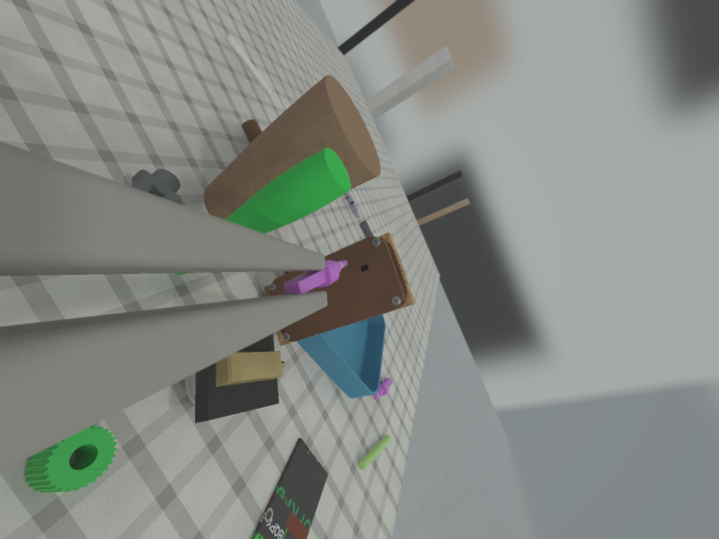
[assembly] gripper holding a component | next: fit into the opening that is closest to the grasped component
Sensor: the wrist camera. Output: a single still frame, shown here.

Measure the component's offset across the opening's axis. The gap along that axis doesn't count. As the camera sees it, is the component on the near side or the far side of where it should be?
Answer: the far side
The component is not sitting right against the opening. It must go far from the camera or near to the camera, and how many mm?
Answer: Near to the camera, by 2 mm.
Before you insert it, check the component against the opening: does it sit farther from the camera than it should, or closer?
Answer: Farther
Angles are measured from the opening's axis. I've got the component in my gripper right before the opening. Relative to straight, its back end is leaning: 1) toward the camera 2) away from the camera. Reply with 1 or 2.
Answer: 1
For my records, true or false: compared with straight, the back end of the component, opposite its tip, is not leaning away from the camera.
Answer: True
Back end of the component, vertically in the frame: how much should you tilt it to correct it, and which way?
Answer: 12°, up
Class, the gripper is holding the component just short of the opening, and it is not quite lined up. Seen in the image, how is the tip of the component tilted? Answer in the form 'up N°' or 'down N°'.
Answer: up 12°
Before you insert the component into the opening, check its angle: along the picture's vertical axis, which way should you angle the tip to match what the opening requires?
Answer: Down
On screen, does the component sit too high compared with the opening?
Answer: Yes
